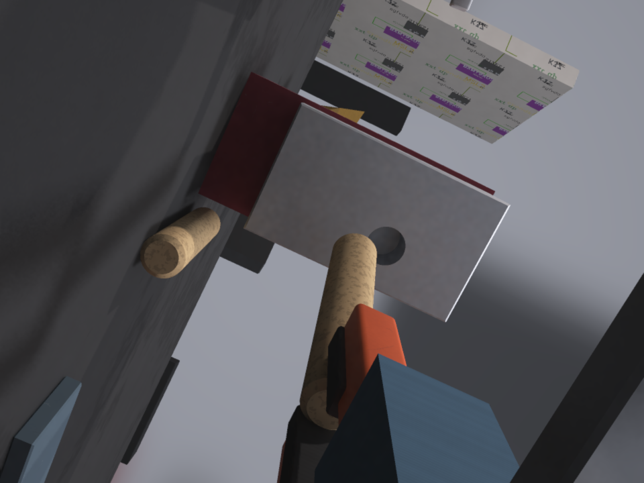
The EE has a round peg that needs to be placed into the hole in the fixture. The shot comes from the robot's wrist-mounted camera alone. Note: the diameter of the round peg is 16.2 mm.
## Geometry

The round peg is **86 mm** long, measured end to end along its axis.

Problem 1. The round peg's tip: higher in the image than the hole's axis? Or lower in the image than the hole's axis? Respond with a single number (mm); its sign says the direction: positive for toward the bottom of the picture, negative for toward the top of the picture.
-6.7
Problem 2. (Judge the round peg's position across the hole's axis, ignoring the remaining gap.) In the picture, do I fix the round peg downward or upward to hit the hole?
Fix it downward in the picture.
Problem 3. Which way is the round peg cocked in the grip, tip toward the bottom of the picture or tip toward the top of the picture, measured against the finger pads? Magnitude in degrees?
Up, 13°
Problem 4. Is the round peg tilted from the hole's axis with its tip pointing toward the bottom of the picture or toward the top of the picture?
Up
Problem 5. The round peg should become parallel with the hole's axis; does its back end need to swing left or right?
Right
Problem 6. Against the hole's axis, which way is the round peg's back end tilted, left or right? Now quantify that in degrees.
Left, 6°
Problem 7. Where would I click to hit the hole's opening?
(385, 246)
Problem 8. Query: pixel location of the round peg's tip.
(354, 251)
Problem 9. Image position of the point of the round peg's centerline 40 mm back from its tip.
(346, 308)
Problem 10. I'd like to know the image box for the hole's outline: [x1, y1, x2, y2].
[365, 226, 405, 265]
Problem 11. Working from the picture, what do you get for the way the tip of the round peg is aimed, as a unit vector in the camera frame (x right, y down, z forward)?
[0.11, -0.43, 0.89]
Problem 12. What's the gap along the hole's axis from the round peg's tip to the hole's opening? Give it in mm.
Can't tell exactly when looking along the axis: about 20 to 48 mm. A look from the side would help.
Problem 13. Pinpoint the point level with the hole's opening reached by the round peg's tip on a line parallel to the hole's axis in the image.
(350, 230)
